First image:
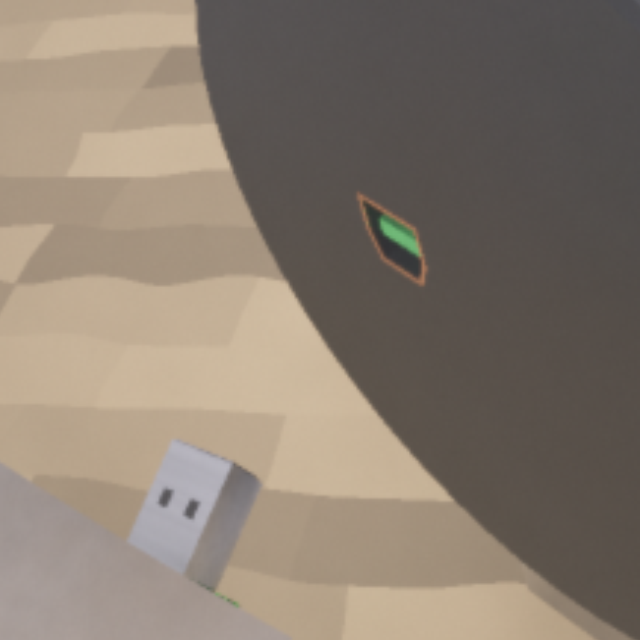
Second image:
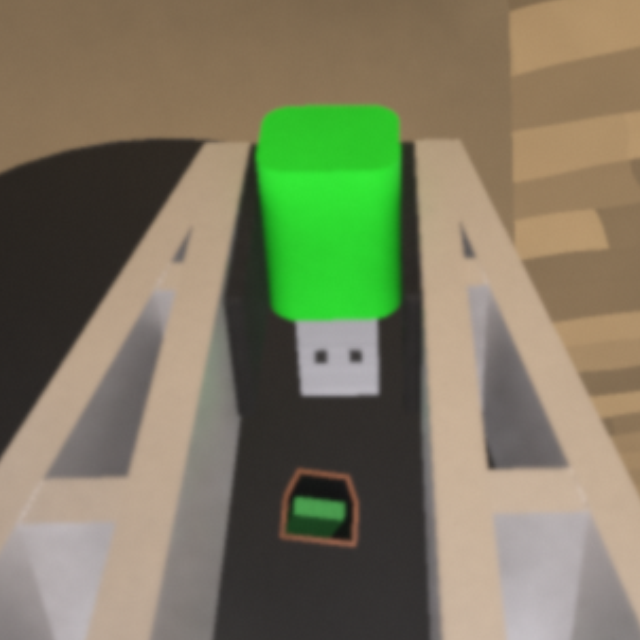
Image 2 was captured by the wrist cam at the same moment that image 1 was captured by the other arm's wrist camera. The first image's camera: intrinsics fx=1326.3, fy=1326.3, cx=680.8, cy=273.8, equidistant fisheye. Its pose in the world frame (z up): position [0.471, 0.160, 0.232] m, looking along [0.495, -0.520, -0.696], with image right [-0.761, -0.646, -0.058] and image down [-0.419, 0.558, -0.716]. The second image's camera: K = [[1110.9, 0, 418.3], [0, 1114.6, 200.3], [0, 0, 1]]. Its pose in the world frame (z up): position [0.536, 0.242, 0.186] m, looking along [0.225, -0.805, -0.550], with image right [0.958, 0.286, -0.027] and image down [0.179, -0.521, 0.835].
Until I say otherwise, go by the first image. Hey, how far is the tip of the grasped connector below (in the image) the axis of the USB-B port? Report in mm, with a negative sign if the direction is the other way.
7
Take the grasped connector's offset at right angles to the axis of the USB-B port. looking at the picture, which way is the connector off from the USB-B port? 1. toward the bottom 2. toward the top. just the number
1
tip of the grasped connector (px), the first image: [223, 461]
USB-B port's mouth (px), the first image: [394, 242]
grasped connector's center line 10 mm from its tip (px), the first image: [181, 554]
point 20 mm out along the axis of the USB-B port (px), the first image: [246, 353]
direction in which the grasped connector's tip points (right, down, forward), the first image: [0.35, -0.87, 0.34]
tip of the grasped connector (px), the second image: [341, 372]
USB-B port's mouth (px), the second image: [320, 506]
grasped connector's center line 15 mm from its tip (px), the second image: [335, 261]
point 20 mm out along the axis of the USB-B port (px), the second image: [359, 452]
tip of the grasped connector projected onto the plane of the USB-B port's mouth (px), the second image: [290, 460]
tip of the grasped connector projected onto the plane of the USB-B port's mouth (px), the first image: [432, 296]
